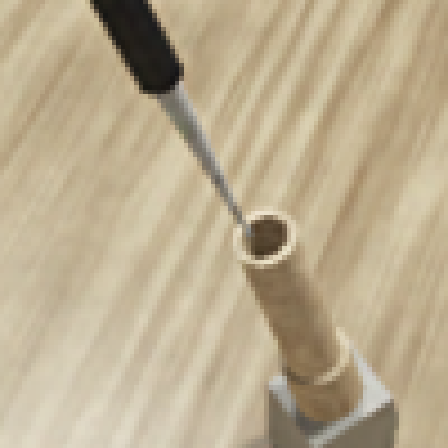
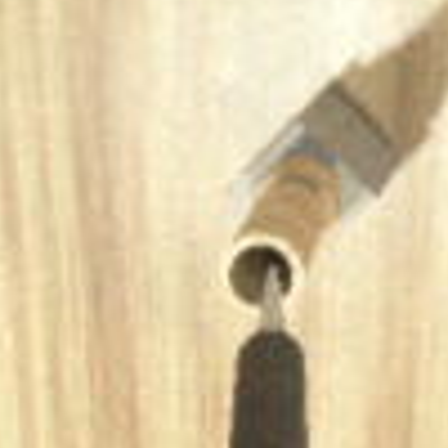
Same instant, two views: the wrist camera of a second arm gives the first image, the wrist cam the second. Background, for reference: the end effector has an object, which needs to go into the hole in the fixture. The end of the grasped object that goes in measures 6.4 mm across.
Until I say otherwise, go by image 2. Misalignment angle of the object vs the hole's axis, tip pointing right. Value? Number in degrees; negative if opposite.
-5
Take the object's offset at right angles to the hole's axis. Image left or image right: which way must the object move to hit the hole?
Image left
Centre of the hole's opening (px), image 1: (264, 237)
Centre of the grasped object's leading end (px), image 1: (249, 236)
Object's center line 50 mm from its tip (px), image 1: (170, 93)
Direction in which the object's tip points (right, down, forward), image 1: [0.35, 0.50, 0.79]
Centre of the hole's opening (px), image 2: (261, 276)
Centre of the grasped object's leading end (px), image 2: (272, 269)
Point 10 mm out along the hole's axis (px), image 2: (254, 289)
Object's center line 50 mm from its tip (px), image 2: (270, 351)
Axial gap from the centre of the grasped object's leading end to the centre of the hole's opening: 3 mm
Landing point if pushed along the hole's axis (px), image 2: (274, 266)
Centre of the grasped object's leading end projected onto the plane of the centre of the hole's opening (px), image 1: (252, 243)
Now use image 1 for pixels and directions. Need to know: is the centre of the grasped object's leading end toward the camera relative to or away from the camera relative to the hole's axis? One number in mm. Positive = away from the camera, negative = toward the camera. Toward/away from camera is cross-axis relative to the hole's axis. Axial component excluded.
0
